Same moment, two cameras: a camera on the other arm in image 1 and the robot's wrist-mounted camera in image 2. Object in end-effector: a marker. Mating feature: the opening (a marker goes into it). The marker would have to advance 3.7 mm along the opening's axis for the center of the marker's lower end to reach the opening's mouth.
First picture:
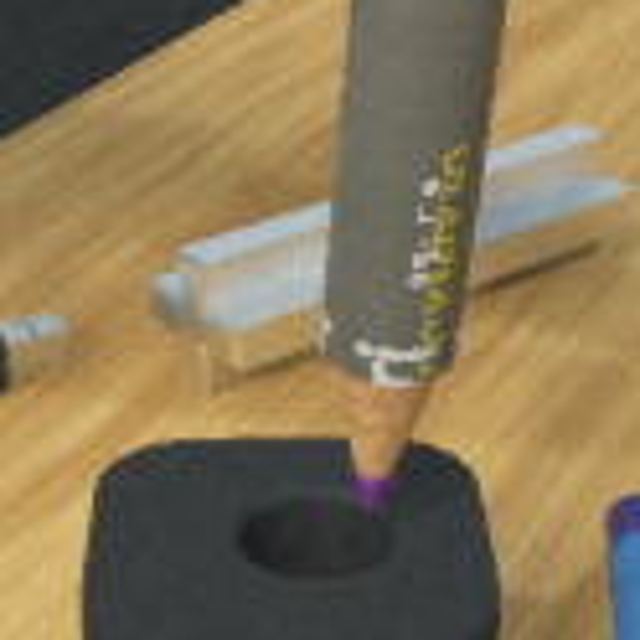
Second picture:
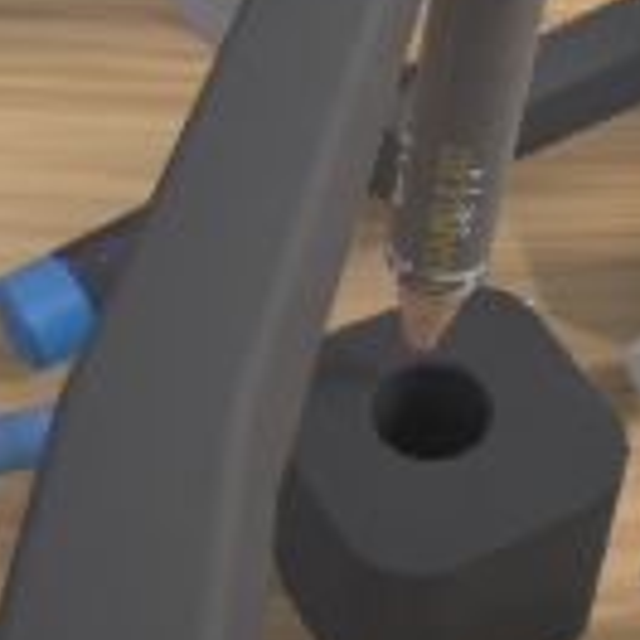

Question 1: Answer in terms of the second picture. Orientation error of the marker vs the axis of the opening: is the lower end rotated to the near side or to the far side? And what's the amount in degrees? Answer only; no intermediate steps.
7.6° to the near side

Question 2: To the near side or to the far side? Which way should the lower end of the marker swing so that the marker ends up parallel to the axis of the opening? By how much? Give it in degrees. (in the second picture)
7.6° to the far side
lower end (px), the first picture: (370, 503)
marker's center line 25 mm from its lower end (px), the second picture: (441, 231)

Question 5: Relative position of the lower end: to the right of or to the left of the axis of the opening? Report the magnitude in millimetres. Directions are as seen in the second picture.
2.1 mm left

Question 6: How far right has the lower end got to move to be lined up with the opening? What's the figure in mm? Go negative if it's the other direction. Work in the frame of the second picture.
2.1

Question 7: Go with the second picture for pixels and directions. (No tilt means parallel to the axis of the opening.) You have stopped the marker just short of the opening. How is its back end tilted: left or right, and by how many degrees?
Right, 5.2°

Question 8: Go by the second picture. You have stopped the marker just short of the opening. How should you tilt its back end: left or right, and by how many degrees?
Left, 5.2°

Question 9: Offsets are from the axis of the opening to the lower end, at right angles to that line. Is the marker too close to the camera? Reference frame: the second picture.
No.

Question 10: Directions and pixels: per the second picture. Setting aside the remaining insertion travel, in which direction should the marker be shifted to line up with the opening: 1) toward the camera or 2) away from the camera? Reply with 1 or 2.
1
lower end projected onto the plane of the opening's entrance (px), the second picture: (415, 378)
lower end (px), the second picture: (415, 362)
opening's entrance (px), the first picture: (316, 531)
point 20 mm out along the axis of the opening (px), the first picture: (317, 357)
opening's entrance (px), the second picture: (429, 408)
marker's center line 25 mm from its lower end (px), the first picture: (394, 297)
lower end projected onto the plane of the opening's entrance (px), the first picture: (369, 535)
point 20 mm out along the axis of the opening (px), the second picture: (435, 322)

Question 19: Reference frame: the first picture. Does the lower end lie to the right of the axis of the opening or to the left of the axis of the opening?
right
